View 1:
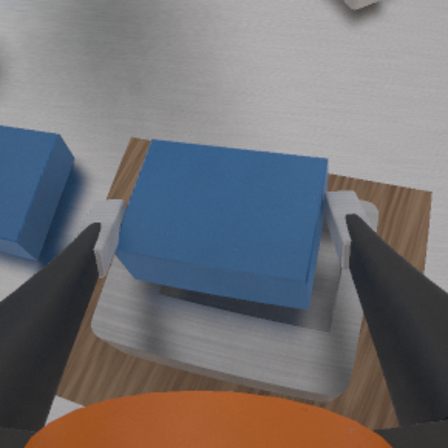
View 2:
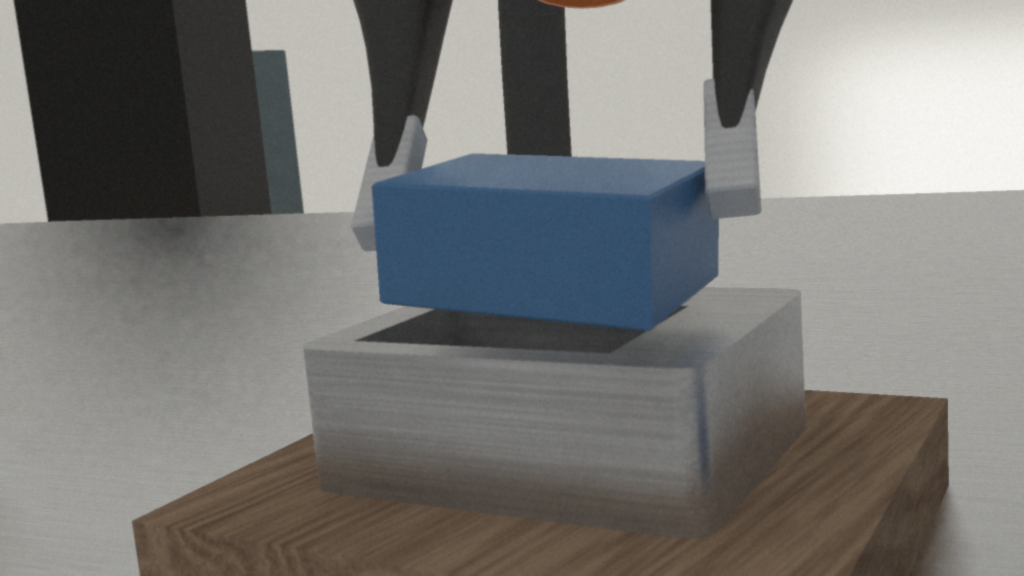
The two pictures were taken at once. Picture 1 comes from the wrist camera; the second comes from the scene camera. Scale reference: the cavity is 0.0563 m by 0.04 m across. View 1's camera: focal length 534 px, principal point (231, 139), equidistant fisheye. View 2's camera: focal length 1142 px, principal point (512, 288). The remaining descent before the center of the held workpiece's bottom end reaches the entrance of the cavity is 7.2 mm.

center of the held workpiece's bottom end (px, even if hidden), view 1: (232, 239)
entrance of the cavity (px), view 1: (257, 257)
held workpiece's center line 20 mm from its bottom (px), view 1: (223, 209)
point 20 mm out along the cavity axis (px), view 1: (254, 234)
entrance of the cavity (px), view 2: (523, 323)
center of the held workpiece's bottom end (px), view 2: (552, 291)
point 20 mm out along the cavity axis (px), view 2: (515, 225)
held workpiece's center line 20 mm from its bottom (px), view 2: (549, 191)
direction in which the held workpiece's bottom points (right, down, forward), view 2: [0.04, 0.97, 0.26]
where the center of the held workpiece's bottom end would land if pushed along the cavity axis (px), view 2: (555, 326)
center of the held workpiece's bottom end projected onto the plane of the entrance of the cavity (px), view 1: (234, 247)
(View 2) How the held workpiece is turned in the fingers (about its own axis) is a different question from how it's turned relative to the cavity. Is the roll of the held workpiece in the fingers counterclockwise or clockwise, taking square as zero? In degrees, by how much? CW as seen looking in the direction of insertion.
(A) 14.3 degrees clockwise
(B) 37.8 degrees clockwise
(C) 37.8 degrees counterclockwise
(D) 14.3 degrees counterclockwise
A
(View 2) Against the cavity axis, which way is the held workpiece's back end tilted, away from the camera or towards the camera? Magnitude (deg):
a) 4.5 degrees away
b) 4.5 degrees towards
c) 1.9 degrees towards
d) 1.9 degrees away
b
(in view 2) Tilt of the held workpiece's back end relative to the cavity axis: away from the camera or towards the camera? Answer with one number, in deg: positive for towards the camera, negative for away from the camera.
+4.5
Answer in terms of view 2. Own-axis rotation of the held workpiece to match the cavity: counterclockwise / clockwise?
clockwise
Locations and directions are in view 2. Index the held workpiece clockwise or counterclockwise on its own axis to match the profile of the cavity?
clockwise
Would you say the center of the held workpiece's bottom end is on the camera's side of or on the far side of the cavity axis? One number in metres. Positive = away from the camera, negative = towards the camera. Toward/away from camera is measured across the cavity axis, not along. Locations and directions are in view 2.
-0.0055
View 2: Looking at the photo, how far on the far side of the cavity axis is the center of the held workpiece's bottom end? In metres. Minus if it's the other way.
-0.0055
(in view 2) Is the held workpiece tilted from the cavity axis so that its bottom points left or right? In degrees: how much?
left, 2.5 degrees
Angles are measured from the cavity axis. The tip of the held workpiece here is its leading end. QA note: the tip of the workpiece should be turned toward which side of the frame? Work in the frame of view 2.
Right
